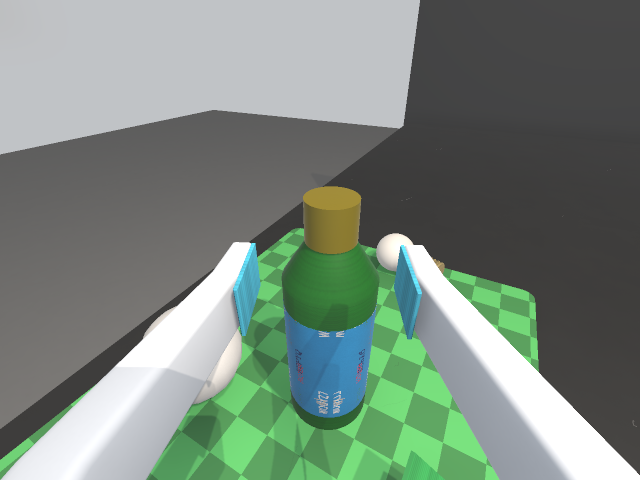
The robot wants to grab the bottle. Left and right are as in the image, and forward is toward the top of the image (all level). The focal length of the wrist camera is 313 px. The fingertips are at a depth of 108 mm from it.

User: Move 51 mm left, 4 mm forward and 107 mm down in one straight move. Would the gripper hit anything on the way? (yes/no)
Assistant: no

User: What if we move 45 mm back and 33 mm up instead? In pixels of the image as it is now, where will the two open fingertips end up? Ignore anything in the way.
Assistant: (193, 261) and (479, 266)

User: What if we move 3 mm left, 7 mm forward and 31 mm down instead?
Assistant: (262, 315) and (377, 317)

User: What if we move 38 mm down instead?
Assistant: (267, 338) and (384, 341)

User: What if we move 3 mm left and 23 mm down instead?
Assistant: (256, 312) and (381, 315)

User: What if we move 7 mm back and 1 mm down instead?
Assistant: (255, 280) and (400, 283)

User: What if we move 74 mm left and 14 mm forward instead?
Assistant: (72, 243) and (195, 245)

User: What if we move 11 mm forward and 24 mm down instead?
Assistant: (268, 296) and (383, 298)

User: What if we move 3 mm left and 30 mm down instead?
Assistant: (259, 325) and (380, 328)
